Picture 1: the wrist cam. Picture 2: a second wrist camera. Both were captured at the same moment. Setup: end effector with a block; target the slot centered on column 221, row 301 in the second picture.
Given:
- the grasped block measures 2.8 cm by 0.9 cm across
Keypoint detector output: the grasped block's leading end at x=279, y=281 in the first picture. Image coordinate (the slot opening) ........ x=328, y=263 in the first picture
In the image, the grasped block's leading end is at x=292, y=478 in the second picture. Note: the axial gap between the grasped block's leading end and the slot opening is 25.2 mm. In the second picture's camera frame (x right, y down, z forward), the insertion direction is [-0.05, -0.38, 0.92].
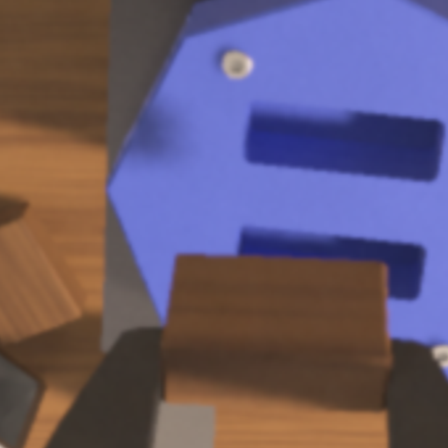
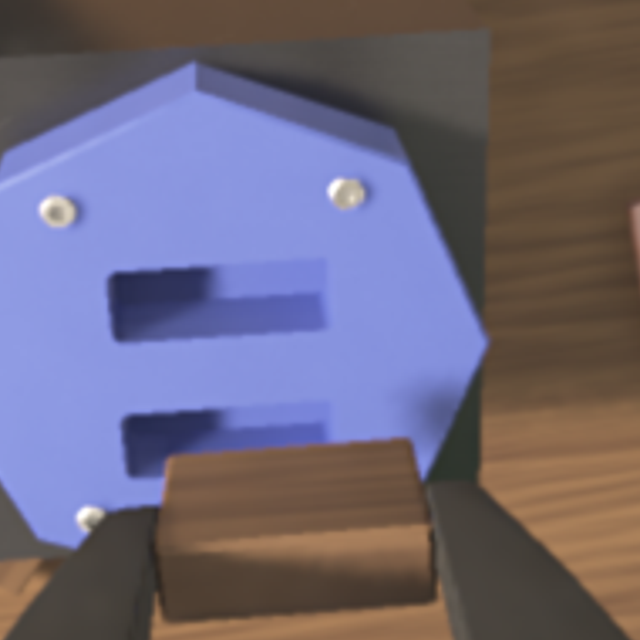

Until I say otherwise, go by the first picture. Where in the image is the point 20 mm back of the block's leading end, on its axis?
x=274, y=378
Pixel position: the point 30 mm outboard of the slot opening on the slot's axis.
x=319, y=373
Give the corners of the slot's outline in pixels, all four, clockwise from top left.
x=236, y=224, x=428, y=244, x=419, y=302, x=232, y=282
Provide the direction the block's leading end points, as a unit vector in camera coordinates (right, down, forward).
[0.02, -0.57, 0.82]
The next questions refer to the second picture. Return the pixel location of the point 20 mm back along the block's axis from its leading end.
x=296, y=573
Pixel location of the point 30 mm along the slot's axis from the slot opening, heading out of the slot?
x=229, y=421
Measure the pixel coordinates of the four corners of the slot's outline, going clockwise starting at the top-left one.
x=104, y=272, x=334, y=257, x=336, y=329, x=111, y=344
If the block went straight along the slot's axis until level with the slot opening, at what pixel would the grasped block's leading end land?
x=278, y=372
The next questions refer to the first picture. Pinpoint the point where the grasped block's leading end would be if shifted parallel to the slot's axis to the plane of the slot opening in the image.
x=291, y=196
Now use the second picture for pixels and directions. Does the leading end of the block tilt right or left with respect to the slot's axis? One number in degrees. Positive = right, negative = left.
3
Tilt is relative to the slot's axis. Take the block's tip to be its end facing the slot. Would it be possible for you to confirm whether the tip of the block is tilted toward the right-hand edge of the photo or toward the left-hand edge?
It is tilted toward the right-hand edge.
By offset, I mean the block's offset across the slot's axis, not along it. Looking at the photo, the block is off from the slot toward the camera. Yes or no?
No
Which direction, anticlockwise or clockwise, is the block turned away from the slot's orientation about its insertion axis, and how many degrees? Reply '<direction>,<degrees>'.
anticlockwise,2
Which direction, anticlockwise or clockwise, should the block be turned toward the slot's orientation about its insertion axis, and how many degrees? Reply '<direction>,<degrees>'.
clockwise,2
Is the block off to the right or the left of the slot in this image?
The right
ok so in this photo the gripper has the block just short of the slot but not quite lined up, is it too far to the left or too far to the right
too far to the right
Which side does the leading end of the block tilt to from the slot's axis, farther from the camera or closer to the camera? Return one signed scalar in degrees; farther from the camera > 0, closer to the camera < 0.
6
